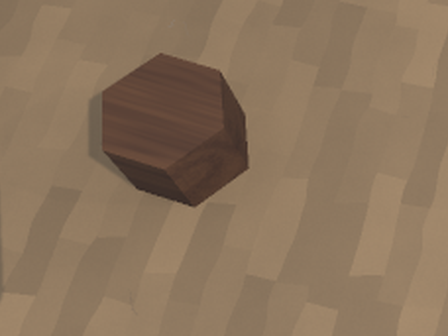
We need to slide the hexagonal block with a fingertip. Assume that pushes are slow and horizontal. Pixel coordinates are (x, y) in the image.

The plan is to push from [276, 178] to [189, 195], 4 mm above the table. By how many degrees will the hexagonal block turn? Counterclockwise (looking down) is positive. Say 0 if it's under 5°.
-21
